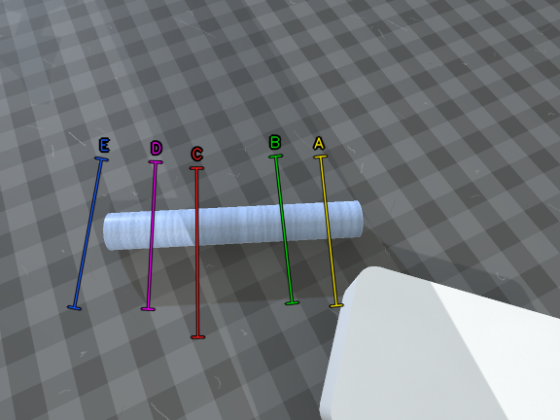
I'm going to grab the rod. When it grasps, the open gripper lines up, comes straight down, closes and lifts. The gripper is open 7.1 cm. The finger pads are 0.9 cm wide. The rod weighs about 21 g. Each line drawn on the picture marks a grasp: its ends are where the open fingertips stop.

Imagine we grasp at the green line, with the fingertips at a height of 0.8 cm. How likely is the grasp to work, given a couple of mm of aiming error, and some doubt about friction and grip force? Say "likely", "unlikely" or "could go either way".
likely
